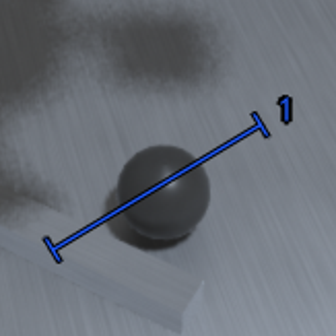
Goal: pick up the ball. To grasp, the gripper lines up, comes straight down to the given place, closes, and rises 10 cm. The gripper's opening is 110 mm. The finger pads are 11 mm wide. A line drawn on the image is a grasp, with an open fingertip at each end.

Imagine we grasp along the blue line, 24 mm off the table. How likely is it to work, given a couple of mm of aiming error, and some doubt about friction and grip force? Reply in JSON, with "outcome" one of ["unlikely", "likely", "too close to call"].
{"outcome": "likely"}
